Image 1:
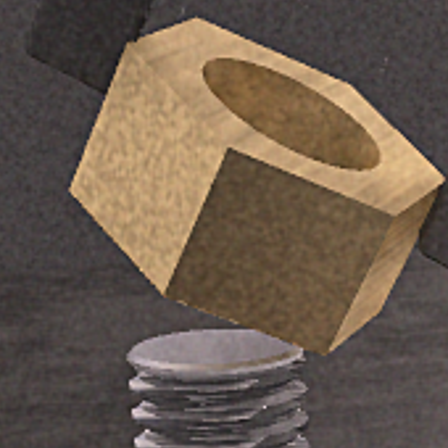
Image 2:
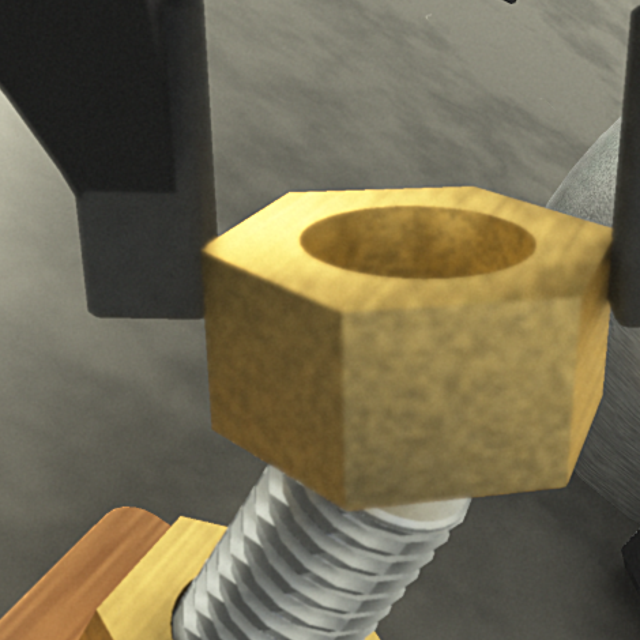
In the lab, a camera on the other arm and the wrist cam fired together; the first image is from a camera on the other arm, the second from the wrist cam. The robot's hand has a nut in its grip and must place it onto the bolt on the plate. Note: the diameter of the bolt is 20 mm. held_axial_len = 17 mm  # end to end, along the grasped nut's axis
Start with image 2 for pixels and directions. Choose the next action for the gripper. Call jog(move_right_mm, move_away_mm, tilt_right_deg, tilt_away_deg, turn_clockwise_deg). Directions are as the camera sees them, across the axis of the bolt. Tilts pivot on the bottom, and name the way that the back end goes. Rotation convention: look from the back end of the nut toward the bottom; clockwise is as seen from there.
jog(0.2, 5.1, 31, -3, 0)
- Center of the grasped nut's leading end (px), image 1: (228, 255)
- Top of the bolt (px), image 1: (215, 345)
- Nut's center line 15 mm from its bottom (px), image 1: (285, 131)
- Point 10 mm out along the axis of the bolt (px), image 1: (208, 250)
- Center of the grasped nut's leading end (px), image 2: (415, 414)
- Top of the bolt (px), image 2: (392, 450)
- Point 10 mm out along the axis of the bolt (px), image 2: (441, 382)
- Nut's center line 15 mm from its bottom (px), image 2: (418, 261)
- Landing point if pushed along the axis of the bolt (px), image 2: (372, 474)
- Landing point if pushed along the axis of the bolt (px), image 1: (234, 336)

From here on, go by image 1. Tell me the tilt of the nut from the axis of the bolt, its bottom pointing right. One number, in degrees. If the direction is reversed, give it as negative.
-26.9

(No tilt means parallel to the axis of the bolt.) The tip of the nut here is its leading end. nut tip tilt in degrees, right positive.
-26.9
